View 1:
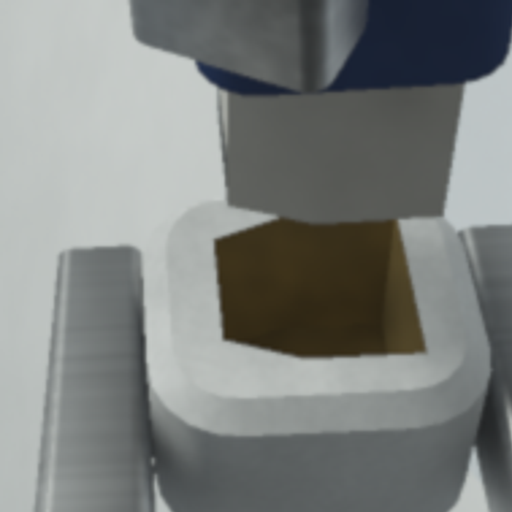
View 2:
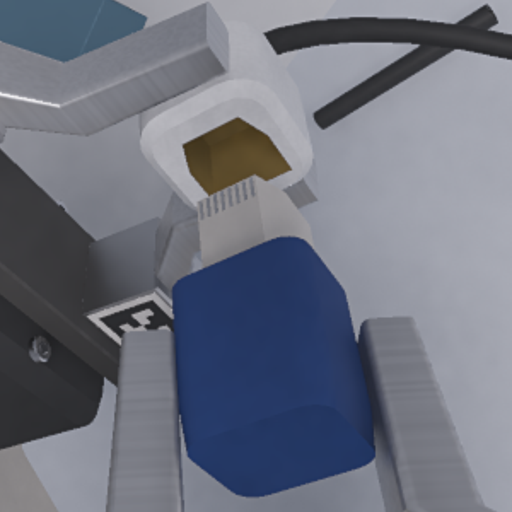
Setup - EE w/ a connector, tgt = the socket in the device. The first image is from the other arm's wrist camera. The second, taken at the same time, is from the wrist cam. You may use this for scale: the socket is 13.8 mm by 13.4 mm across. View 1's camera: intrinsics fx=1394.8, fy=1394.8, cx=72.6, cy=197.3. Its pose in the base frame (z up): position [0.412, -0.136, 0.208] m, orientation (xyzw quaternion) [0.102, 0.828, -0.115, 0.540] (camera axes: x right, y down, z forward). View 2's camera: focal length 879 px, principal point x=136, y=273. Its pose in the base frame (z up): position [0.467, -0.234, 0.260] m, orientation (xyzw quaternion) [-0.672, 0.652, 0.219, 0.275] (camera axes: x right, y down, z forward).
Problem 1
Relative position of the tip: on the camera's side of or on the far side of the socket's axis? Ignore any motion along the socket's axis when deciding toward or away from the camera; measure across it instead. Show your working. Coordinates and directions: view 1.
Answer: View 1: tip at x=323, y=153, socket at x=314, y=283
View 2: tip at x=247, y=215, socket at x=232, y=160
Let g be the gap along the axis, d the offset away from view 1's camera, and s the offset to the right in view 1
s ≈ 0.0 mm
In view 1 it looks 8.6 mm out along the axis: 0.64 g + 0.77 d = 8.6
In view 2 it looks 8.0 mm out along the axis: 0.68 g - 0.17 d + 0.71 s = 8.0
Solving: g = 12.1 mm, d = 1.2 mm
Final answer: far side

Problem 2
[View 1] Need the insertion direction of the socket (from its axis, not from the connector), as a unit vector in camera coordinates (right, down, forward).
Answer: [0.08, 0.68, 0.73]

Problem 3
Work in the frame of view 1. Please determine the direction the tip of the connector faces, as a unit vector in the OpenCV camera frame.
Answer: [0.08, 0.68, 0.73]

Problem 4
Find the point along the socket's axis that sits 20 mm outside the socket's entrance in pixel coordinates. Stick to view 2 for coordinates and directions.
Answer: x=245, y=260

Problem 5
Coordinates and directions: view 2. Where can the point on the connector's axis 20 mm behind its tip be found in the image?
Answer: x=264, y=329

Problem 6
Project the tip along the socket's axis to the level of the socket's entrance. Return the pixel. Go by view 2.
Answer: x=240, y=157

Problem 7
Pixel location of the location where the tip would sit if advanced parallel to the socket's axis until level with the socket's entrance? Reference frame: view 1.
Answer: x=315, y=270
